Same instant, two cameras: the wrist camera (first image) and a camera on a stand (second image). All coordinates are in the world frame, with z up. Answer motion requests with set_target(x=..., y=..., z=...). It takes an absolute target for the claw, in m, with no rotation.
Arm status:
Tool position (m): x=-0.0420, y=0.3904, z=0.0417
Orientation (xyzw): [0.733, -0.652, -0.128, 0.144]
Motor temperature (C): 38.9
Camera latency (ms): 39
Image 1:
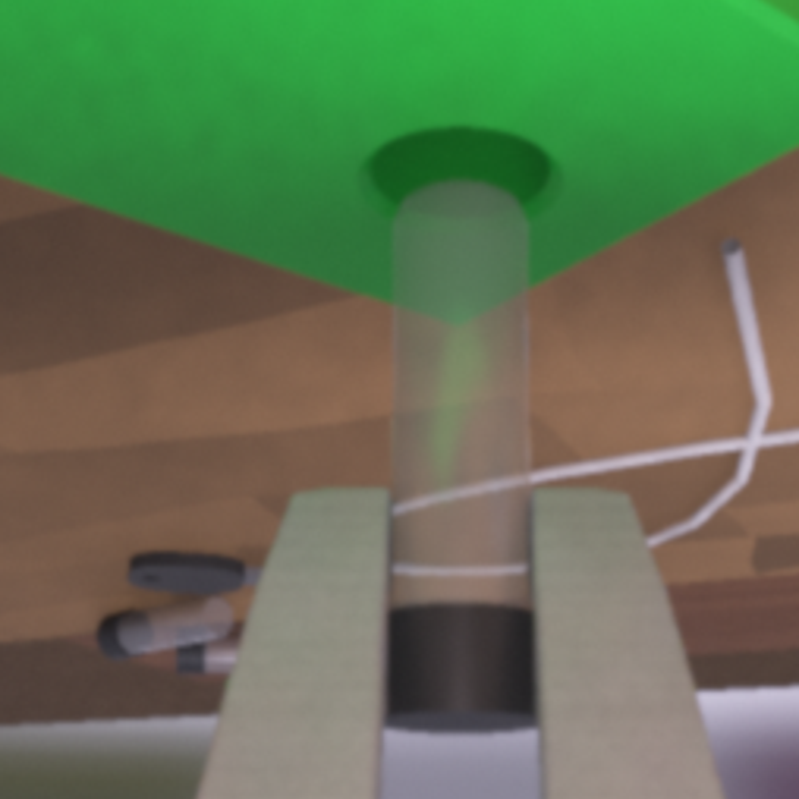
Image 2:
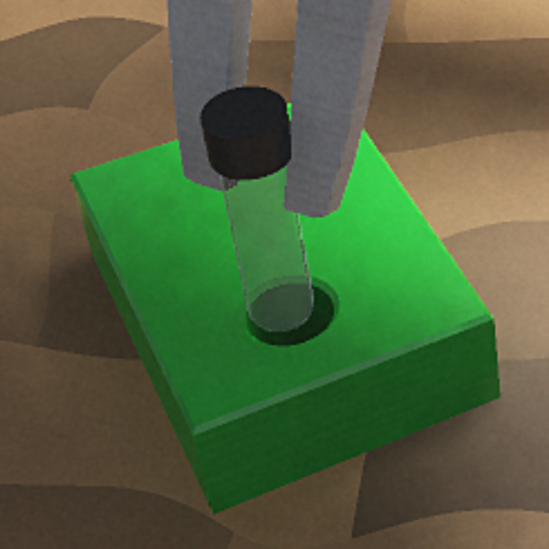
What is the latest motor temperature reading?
38.9 C
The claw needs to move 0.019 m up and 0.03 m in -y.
set_target(x=-0.0420, y=0.3604, z=0.0607)
